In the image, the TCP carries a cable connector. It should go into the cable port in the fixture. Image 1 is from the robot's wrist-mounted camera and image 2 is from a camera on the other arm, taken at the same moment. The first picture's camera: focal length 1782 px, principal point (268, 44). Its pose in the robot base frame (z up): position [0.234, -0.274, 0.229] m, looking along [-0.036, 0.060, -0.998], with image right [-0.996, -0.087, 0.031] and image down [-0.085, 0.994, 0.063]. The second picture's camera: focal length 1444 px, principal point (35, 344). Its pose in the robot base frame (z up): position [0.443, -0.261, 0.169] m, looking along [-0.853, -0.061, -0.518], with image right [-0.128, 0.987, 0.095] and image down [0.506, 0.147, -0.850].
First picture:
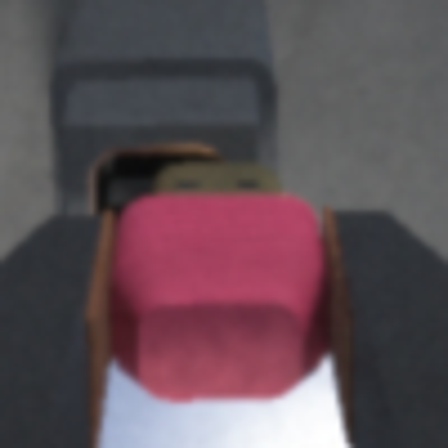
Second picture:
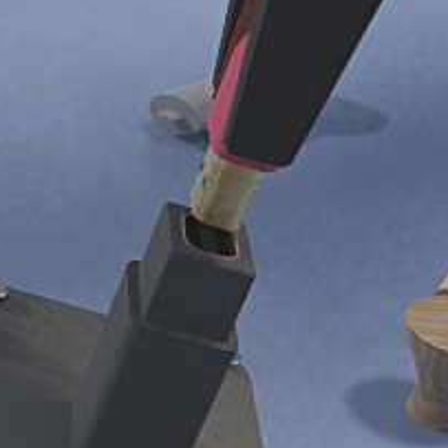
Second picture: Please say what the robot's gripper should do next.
Move the cable connector 1 mm right and 5 mm towards the camera. Then push it straight in.
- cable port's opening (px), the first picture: (161, 194)
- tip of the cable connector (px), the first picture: (218, 204)
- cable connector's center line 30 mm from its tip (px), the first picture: (220, 348)
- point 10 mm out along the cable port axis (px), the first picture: (158, 235)
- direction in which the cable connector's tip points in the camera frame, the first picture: [-0.03, -0.27, 0.96]
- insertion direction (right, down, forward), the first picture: [-0.03, -0.27, 0.96]
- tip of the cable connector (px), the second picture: (213, 212)
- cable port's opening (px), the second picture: (209, 236)
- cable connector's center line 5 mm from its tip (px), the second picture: (225, 185)
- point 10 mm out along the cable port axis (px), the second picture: (233, 181)
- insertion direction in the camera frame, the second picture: [-0.30, 0.81, 0.50]
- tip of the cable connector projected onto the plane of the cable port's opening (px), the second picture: (209, 222)
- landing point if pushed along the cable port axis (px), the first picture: (217, 197)
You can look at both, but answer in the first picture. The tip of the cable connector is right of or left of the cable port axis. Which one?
right
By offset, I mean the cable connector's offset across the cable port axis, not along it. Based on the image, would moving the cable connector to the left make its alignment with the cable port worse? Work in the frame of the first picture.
No
